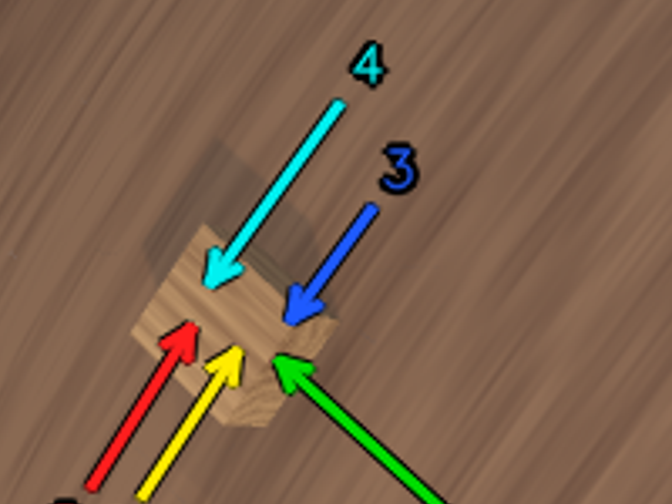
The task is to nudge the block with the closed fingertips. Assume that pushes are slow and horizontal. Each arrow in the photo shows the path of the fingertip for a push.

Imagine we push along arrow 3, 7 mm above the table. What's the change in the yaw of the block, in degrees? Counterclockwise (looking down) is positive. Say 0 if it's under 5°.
-27

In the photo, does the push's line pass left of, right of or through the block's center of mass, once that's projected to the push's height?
Right of it

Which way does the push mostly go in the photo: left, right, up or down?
down

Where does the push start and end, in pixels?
From (371, 209) to (291, 318)
